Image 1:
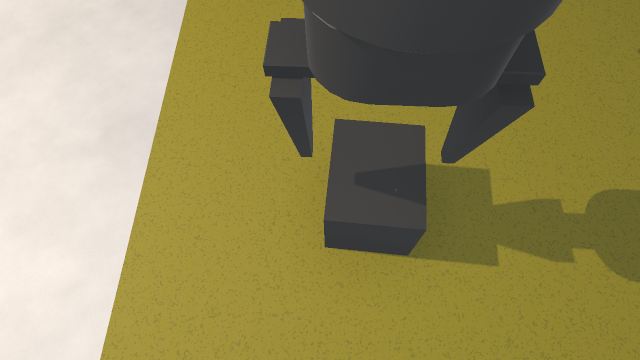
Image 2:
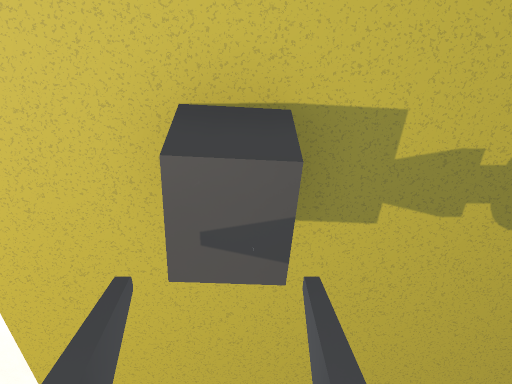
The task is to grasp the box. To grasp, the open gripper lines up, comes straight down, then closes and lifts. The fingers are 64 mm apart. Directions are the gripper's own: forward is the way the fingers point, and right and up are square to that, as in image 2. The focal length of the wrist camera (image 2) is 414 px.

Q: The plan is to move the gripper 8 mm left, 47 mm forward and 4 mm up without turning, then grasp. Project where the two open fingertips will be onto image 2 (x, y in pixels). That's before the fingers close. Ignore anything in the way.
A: [136, 201] and [275, 202]

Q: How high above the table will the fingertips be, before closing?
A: 32 mm

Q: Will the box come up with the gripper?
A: No.
